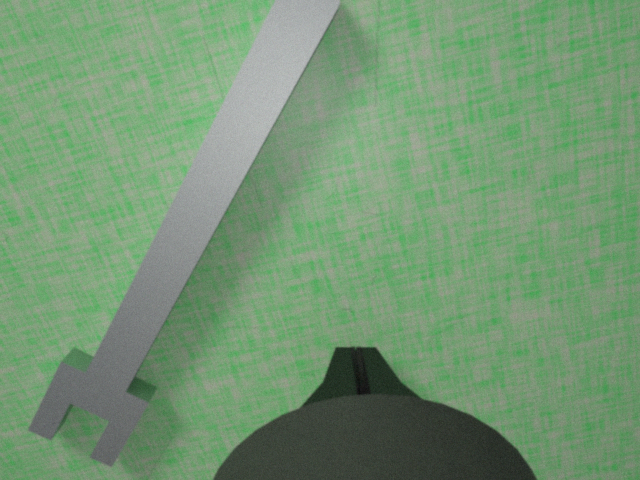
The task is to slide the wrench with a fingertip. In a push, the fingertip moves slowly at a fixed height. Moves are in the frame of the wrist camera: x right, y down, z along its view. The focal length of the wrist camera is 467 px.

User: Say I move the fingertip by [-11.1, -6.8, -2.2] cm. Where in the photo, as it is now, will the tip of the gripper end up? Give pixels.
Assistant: [7, 172]

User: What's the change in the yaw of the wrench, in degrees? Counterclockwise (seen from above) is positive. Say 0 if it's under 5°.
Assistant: 32

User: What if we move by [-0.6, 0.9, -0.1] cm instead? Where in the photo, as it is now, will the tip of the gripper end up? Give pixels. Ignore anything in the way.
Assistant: [339, 391]

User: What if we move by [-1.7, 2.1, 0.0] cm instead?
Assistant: [308, 425]

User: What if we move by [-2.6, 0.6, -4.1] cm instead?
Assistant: [272, 431]
